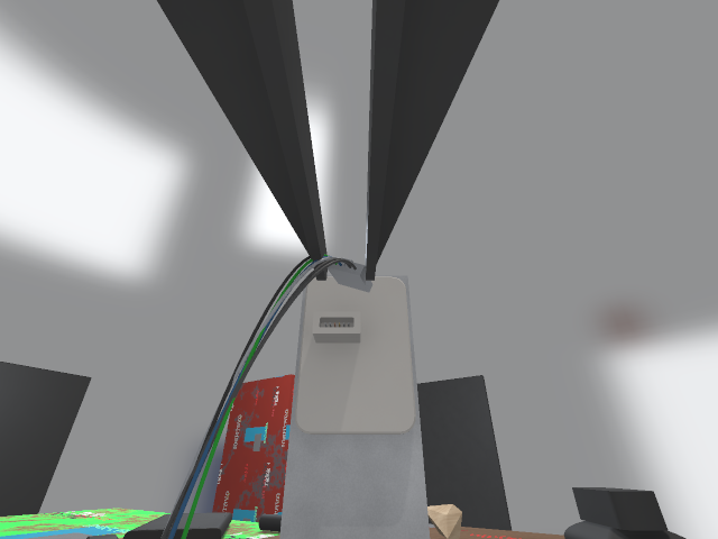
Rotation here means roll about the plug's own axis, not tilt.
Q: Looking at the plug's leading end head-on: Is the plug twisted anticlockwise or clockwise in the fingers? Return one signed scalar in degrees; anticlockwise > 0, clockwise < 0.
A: 24.3
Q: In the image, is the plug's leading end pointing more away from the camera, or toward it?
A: away
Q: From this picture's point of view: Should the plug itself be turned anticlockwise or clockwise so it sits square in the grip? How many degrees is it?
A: anticlockwise, 24.3°
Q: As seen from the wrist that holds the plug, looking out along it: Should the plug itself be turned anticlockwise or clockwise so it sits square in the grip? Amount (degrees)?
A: anticlockwise, 24.3°
